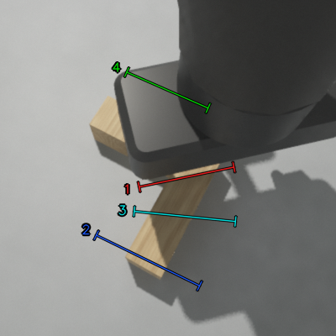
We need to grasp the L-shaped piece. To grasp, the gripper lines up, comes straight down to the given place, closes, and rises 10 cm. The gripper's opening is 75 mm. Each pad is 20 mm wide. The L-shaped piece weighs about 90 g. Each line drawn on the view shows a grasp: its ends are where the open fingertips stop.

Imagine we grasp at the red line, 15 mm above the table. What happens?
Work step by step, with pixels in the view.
Open fingertips: (139, 186) and (233, 167)
Way in: clear.
The fingers overlap it by 16 mm from their tips.
Width at the pads: 53 mm
Once gripped, the pads press on it about 25° from head-on.
Weight: about 90 g
Center of mass: (160, 177), 23 mm horizontally from the middle of where it's gripped
The pads can hold that.
Answer: It's held firmly, and lifts cleanly.
